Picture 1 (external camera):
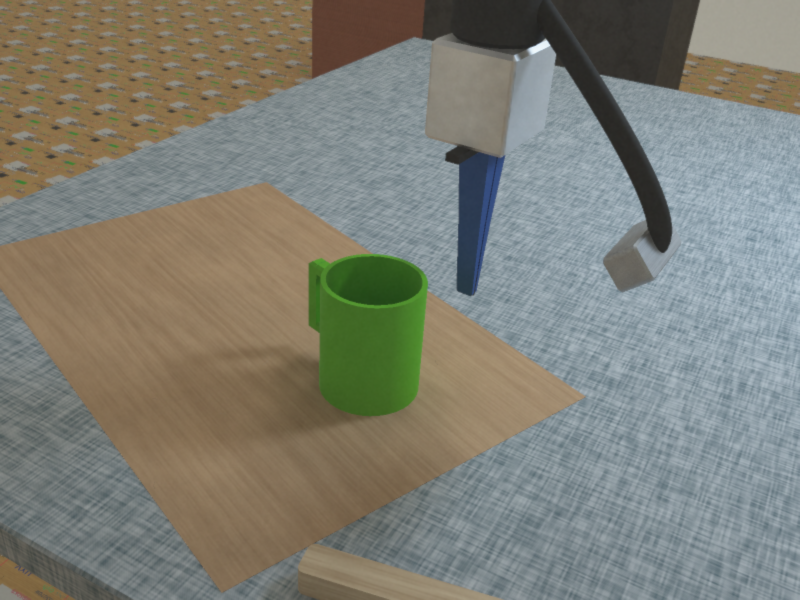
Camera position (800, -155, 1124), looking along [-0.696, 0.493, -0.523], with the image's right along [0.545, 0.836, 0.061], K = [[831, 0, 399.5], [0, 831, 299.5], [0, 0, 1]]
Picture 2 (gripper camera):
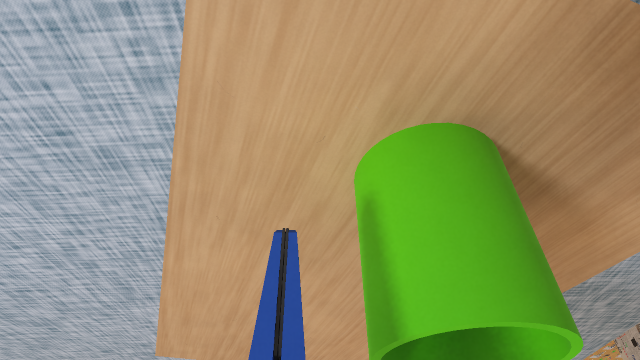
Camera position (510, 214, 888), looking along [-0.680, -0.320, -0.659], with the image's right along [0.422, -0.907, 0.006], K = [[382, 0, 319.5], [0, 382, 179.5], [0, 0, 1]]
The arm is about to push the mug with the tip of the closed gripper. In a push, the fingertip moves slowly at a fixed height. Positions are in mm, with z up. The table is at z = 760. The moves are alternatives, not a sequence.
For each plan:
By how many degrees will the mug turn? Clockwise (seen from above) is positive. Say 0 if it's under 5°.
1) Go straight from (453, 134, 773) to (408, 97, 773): 17
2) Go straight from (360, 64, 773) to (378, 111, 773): 31
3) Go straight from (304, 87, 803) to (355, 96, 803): 0
